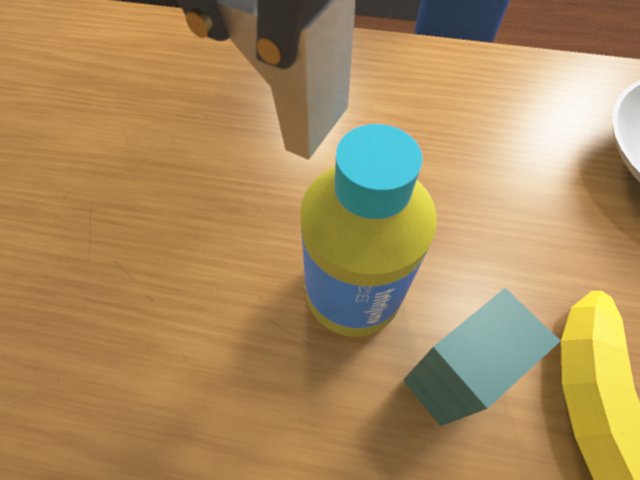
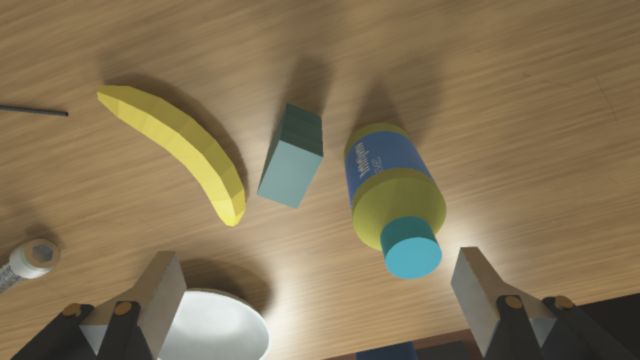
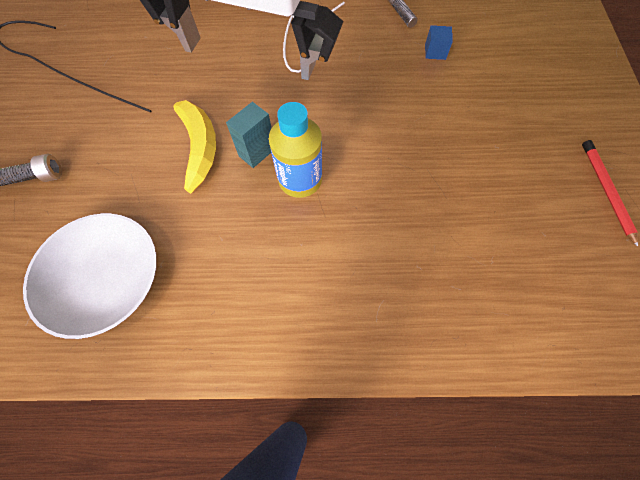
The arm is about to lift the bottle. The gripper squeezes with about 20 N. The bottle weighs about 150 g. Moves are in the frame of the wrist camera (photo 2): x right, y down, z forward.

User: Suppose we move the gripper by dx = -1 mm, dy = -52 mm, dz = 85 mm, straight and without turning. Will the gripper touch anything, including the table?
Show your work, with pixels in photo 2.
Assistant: Path of the gripper's tip: (318, 268) to (317, 150)
Height above the table: 140 mm to 40 mm
After 49 mm, a finger hits the bottle at (419, 210).
Answer: Yes.

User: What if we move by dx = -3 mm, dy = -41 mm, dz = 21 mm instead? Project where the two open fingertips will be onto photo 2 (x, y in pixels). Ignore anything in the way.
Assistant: (193, 165) and (429, 162)

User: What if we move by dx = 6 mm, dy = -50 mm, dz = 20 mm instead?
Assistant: (213, 145) and (451, 142)

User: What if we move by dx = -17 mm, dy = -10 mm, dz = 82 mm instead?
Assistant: (207, 220) and (375, 217)

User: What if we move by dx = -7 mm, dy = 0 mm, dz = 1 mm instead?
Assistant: (164, 269) and (435, 265)

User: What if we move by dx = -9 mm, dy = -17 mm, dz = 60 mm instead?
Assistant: (208, 211) and (396, 208)

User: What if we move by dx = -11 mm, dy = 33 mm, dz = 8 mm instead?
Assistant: (161, 347) and (419, 343)
